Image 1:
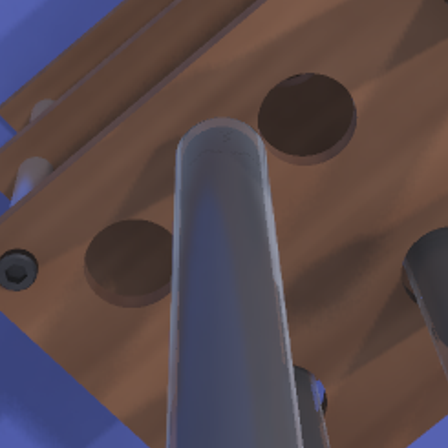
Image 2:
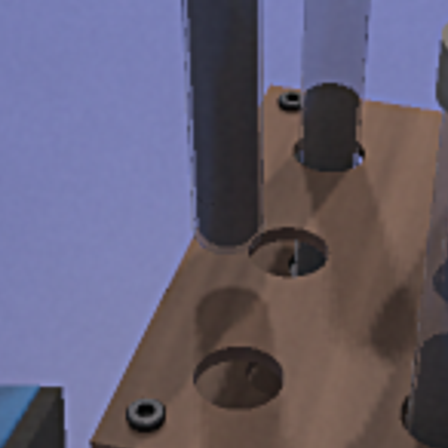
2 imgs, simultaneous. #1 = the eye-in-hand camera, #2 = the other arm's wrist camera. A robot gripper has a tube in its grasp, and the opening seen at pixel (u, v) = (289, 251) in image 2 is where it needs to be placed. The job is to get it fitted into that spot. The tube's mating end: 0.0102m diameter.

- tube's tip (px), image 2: (228, 234)
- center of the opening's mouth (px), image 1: (307, 119)

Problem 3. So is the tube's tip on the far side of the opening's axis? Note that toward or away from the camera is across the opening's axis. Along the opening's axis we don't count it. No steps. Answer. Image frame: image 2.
no

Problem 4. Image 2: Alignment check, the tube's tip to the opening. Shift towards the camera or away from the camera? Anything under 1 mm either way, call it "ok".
away
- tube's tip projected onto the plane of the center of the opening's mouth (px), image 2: (228, 278)
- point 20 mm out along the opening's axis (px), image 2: (293, 139)
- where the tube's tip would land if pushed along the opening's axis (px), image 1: (216, 124)

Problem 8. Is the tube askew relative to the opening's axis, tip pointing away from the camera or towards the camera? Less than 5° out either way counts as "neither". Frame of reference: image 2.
neither
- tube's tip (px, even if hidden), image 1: (220, 154)
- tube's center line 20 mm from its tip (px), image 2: (225, 116)
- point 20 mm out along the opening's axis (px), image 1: (332, 200)

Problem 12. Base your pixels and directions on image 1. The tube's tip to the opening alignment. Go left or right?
right

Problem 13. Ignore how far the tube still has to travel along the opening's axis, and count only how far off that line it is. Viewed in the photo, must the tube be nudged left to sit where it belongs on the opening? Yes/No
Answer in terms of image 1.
No
